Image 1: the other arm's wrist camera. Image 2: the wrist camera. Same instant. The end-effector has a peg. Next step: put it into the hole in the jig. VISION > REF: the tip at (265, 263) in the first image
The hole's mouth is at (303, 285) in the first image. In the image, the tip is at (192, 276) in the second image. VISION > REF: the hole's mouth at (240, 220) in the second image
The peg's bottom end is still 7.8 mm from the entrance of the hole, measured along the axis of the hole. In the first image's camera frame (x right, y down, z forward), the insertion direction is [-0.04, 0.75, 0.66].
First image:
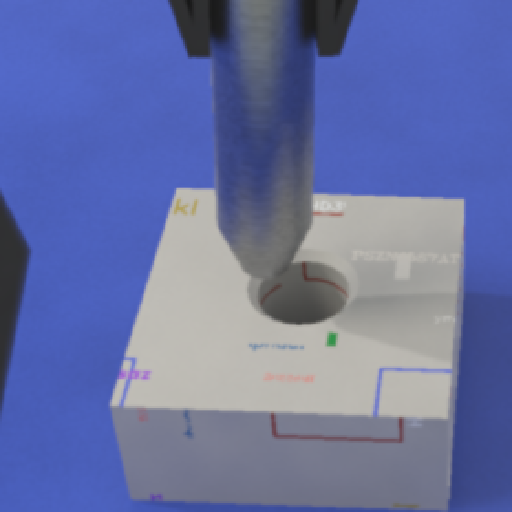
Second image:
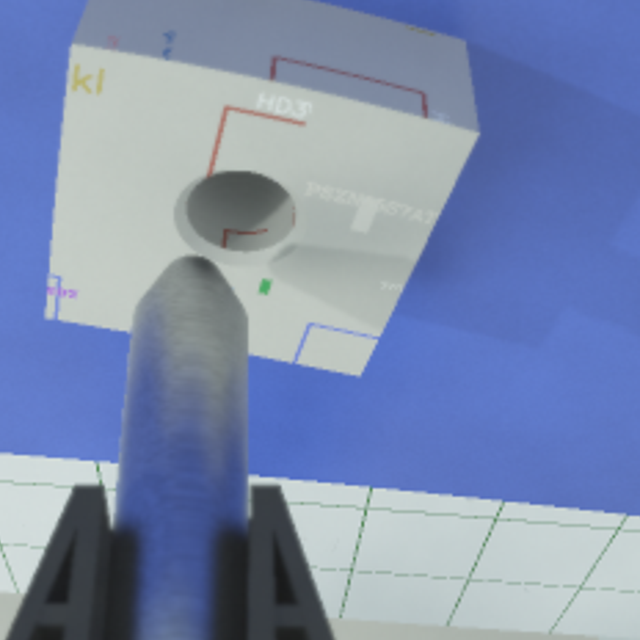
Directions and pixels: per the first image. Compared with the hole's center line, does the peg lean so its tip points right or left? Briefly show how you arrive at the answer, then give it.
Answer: Tip at (265, 263)
30 mm back along its center line: (263, 88)
If it were straight, that would be at (247, 98)
The difference has a component of 17.3 px right
At about 7.59 px/mm, that's 17.3 / 7.59 = 2.3 mm
Its back end leans asin(2.3 / 30) = 4° that way, so its tip points left
=> Left
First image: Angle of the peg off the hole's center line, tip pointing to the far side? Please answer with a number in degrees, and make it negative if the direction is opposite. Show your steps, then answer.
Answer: Tip at (265, 263)
30 mm back along its center line: (263, 88)
If it were straight, that would be at (247, 98)
The difference has a component of 8.9 px to the far side
At about 4.39 px/mm, that's 8.9 / 4.39 = 2.0 mm
Its back end leans asin(2.0 / 30) = 4° that way, so its tip points to the near side
=> -4
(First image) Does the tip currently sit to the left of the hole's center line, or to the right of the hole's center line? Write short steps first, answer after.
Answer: Tip at (265, 263), hole at (303, 285)
Gap along the axis ≈ 7.8 mm
Pushed straight in, it lands at (269, 302)
Its miss has a component of 35.4 px left
Scale that way ≈ 6.72 px/mm
Offset = 35.4 / 6.72 = 5.3 mm
=> Left
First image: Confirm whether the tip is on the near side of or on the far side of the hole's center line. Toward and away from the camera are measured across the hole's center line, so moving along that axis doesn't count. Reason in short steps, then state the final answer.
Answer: The first image: tip at (265, 263), hole at (303, 285)
The second image: tip at (192, 276), hole at (240, 220)
Let g be the gap along the axis, d the offset away from the first image's camera, and s the offset to the right in the first image
s ≈ -5.3 mm
In the first image it looks 3.7 mm out along the axis: 0.73 g + 0.68 d + 0.01 s = 3.7
In the second image it looks 7.7 mm out along the axis: 0.67 g - 0.74 d - 0.07 s = 7.7
Solving: g = 7.8 mm, d = -2.8 mm
=> Near side
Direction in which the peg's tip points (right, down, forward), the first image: [-0.10, 0.80, 0.59]
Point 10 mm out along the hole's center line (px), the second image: (233, 275)
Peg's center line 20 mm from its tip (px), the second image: (186, 397)
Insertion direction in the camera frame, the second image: [0.07, -0.87, 0.48]
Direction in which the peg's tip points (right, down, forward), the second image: [0.00, -0.84, 0.54]
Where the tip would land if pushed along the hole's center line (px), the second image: (199, 234)
